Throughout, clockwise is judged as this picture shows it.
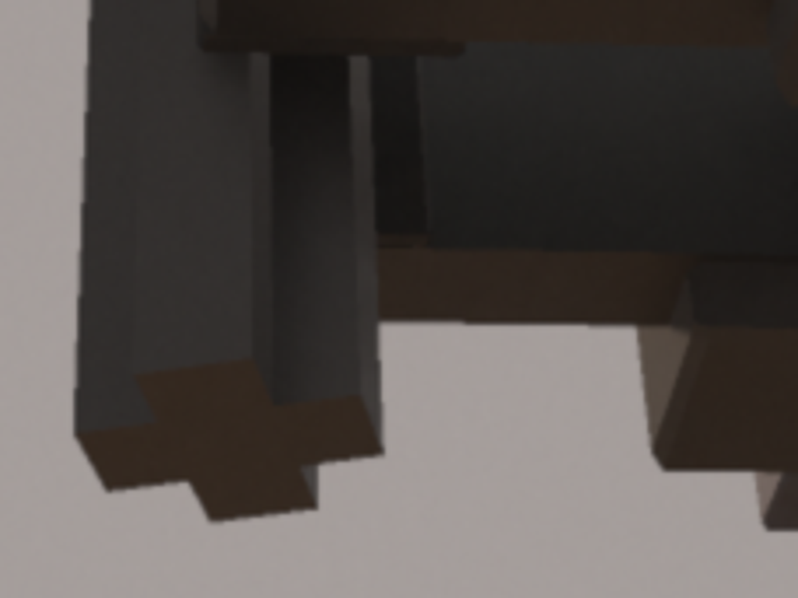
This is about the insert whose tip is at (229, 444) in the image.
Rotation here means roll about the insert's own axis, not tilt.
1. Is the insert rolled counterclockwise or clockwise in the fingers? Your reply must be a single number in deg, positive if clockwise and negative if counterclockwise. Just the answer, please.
-16
